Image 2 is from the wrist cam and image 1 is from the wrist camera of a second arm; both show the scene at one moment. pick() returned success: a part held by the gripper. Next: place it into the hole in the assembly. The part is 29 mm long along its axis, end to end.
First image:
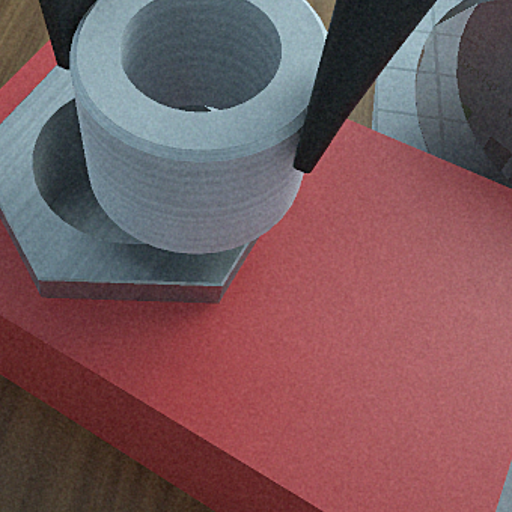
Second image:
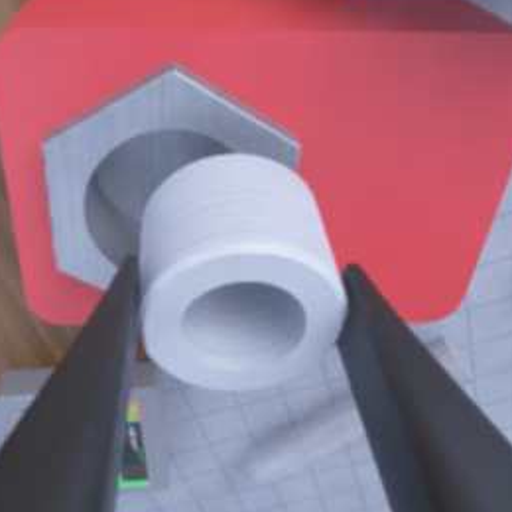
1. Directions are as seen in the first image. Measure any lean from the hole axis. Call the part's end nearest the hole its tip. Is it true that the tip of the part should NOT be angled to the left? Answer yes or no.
no

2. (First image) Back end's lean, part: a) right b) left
b

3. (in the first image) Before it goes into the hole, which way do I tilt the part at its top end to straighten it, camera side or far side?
Far side

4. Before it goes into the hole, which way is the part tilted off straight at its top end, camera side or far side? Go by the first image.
Camera side

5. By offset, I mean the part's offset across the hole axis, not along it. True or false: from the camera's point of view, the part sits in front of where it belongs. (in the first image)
True

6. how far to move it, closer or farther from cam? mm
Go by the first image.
farther, 6 mm

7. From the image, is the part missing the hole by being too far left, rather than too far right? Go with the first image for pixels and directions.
No

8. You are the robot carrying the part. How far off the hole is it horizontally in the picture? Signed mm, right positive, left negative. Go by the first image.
+11 mm

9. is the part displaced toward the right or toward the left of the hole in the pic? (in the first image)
toward the right
